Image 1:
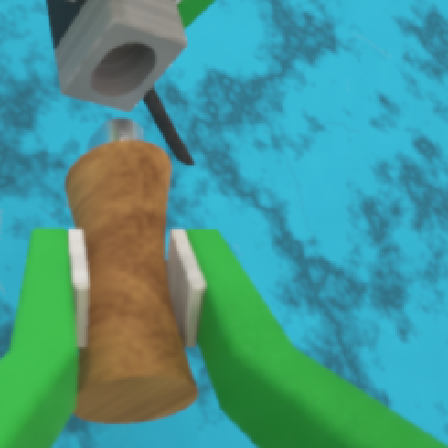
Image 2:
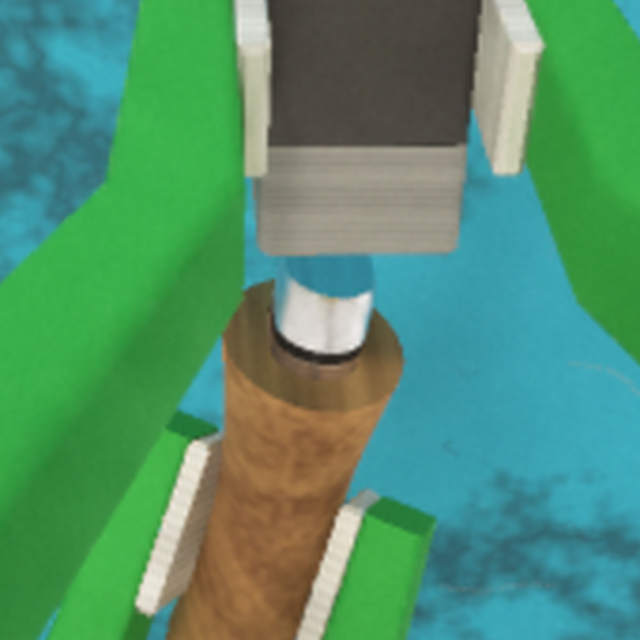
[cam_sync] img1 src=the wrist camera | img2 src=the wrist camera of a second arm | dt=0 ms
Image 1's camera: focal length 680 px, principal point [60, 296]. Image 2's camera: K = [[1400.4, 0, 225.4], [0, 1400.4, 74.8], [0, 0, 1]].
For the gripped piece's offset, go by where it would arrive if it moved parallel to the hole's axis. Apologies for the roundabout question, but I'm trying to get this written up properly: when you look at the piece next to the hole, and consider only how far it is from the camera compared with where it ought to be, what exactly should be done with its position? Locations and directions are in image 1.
Move it closer to the camera
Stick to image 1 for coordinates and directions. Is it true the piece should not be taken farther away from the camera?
Yes
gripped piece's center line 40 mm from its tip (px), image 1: [132, 392]
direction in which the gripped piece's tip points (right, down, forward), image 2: [0.15, -0.89, -0.43]
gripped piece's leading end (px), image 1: [114, 139]
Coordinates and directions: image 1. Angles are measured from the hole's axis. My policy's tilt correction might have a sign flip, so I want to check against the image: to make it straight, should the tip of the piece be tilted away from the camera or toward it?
The tip should be tilted toward the camera.
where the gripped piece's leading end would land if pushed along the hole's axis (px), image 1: [104, 91]
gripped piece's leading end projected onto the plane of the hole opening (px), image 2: [335, 159]
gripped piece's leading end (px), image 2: [329, 262]
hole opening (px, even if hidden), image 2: [345, 193]
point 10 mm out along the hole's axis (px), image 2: [339, 308]
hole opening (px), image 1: [122, 71]
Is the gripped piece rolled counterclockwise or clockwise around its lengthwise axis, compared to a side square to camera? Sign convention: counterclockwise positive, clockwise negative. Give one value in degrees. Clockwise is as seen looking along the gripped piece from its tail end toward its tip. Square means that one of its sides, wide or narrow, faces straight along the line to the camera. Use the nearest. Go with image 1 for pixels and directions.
-34
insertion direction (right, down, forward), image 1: [-0.13, -0.90, 0.41]
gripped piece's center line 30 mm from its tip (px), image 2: [267, 551]
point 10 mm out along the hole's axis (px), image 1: [134, 124]
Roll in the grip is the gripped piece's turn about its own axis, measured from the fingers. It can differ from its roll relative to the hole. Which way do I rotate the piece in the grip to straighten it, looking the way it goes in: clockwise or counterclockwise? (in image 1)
counterclockwise
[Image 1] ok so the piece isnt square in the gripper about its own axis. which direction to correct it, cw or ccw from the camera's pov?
ccw
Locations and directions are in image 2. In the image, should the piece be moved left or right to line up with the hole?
Right
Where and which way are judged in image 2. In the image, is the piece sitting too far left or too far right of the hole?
Left
